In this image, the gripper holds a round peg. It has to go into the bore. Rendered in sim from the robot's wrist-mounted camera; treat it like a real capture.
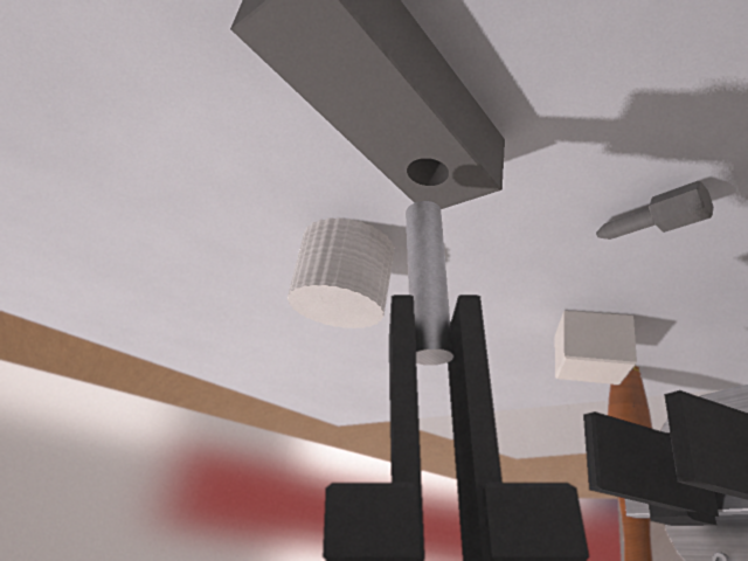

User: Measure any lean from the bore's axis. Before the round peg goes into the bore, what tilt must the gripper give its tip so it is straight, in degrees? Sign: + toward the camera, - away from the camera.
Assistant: +3.2°

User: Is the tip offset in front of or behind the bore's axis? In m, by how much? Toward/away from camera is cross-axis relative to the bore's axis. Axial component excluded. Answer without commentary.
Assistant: in front, 0.0001 m

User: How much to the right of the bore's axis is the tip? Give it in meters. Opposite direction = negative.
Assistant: 0.0003

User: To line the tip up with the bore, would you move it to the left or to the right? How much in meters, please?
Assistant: left, 0.0003 m
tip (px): [423, 212]
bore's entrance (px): [427, 172]
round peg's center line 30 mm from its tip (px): [430, 322]
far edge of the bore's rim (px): [425, 185]
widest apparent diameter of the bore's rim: 42 px
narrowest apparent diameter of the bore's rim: 28 px
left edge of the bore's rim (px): [406, 169]
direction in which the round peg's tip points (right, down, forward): [0.00, -0.86, 0.51]
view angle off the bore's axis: 50.4°
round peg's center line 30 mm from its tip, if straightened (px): [408, 323]
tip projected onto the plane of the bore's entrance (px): [428, 172]
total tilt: 9.5°
